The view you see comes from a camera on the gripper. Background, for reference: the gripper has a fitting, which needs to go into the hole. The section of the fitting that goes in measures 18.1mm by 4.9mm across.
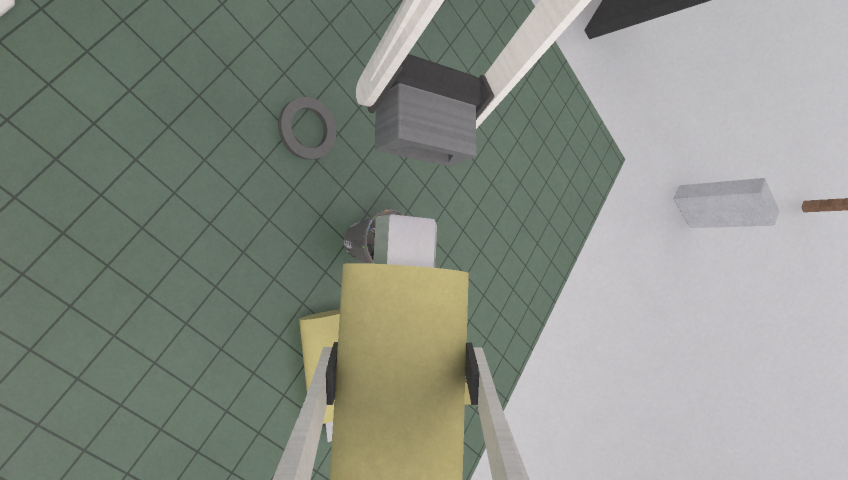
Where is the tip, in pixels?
[409, 218]
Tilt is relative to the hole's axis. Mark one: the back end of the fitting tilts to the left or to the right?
left
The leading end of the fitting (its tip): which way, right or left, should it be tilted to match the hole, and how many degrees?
Left, 2.4°
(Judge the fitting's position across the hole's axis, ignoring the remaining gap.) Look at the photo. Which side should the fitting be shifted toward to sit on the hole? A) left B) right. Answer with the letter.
B
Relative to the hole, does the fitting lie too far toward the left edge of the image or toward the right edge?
It lies too far toward the left edge.
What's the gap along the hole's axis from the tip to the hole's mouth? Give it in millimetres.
18.6 mm
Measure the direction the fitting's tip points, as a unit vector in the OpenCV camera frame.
[0.04, -0.99, 0.15]
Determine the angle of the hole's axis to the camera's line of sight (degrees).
72.4 deg
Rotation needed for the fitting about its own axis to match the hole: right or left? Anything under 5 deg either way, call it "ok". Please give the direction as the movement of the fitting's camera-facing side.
Right
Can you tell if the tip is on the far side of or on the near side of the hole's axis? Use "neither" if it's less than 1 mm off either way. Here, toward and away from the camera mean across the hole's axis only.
neither
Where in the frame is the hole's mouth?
[426, 153]
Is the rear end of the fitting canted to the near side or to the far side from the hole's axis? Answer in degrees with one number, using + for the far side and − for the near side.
0.6
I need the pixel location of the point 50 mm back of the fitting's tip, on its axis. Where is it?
[401, 404]
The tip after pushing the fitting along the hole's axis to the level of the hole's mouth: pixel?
[410, 153]
